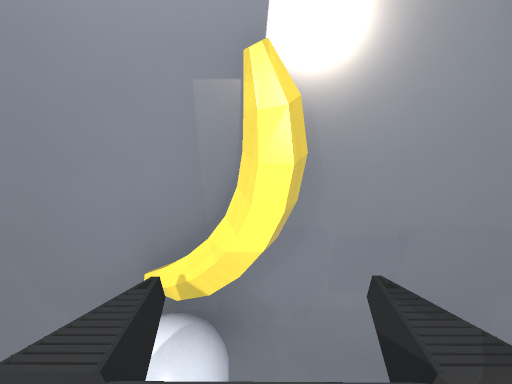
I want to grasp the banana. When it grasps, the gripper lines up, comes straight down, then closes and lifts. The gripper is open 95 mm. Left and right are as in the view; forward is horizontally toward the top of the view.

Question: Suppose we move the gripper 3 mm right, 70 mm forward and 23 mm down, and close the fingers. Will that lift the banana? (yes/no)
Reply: yes

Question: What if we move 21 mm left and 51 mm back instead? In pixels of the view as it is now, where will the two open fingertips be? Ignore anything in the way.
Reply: (141, 349) and (312, 349)

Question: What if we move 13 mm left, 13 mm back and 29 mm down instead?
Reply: (158, 261) and (324, 260)
